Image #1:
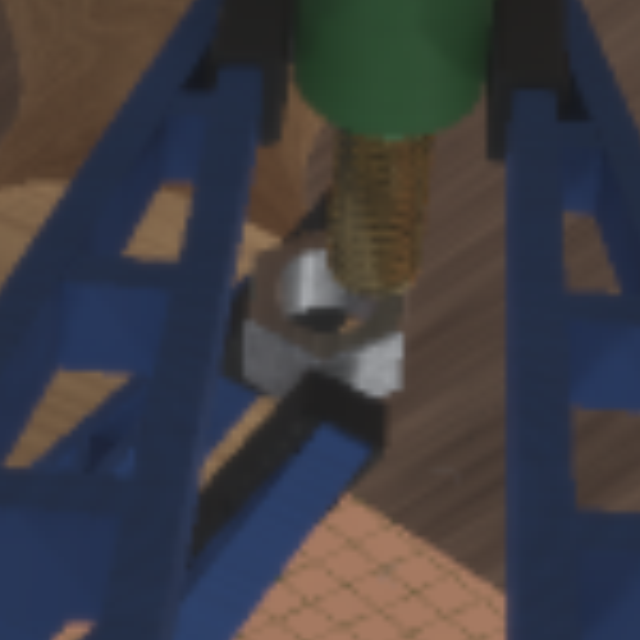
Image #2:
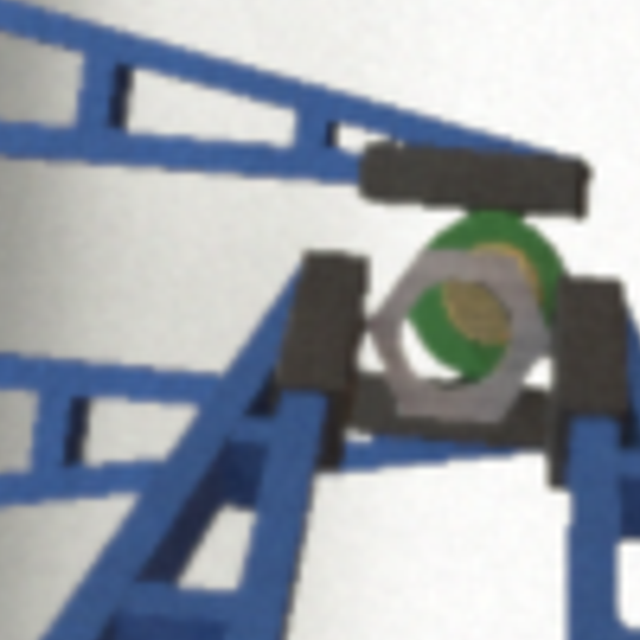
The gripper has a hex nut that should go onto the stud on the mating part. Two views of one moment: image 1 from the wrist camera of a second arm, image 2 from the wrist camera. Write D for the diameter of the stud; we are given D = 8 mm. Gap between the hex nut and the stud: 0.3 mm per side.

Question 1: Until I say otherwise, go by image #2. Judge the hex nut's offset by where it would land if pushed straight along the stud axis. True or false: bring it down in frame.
False

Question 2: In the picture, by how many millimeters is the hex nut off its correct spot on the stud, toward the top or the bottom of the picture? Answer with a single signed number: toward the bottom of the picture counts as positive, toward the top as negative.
+3.2 mm

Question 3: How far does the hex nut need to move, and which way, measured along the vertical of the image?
3.2 mm toward the top

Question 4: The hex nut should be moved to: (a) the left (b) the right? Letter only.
b

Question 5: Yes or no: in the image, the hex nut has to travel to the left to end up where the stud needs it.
No
